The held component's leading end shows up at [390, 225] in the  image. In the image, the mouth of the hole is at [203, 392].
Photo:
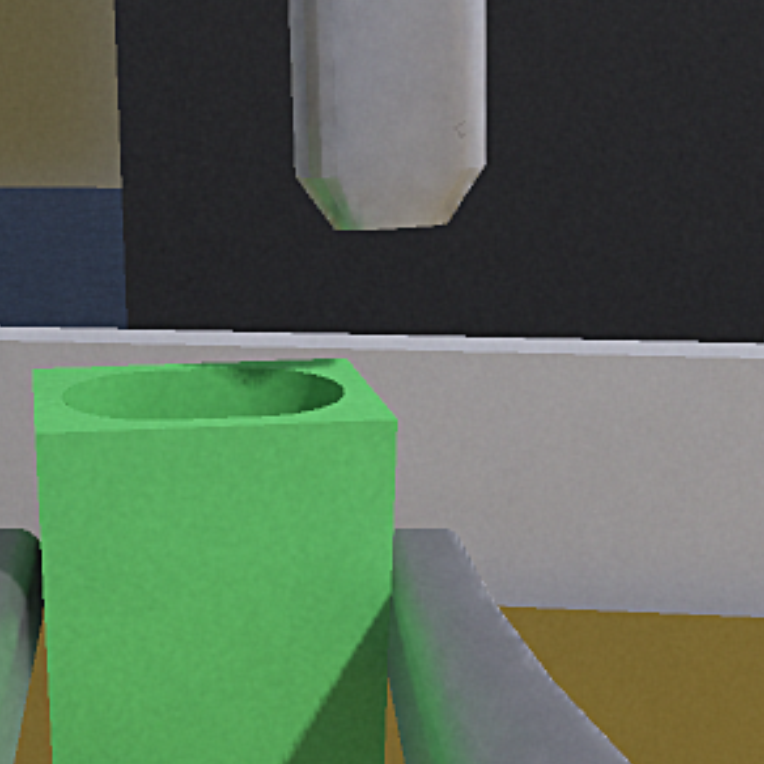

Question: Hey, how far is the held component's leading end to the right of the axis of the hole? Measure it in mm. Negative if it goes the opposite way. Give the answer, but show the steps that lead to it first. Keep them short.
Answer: Leading end at [390, 225], hole at [203, 392]
Gap along the axis ≈ 12.3 mm
Pushed straight in, it lands at [385, 386]
Its miss has a component of 181.7 px right
Scale that way ≈ 12.92 px/mm
Offset = 181.7 / 12.92 = 14.1 mm
Final answer: 14.1
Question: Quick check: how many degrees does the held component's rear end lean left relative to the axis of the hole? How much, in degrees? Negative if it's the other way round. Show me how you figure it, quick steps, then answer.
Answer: Leading end at [390, 225]
10 mm back along its center line: [388, 84]
If it were straight, that would be at [395, 84]
The difference has a component of 7.0 px left
At about 13.83 px/mm, that's 7.0 / 13.83 = 0.5 mm
Its rear end leans asin(0.5 / 10) = 3° that way, so its leading end points right
Final answer: 3
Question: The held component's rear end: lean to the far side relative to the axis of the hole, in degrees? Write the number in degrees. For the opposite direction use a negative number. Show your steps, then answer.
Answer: If it were straight, the held component would be seen about 81° from end-on
It's seen about 84° from end-on
Its rear end leans 84 - 81 = 3° to the far side, so its leading end points to the near side
Final answer: 3
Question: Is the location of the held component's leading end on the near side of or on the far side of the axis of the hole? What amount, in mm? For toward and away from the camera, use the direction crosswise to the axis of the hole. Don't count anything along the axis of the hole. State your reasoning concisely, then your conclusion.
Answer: Leading end at [390, 225], hole at [203, 392]
Gap along the axis ≈ 12.3 mm
Pushed straight in, it lands at [385, 386]
Its miss has a component of 7.3 px to the far side
Scale that way ≈ 3.23 px/mm
Offset = 7.3 / 3.23 = 2.3 mm
Final answer: 2.3 mm to the far side
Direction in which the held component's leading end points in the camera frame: [0.06, 0.94, 0.33]
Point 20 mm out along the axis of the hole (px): [200, 121]
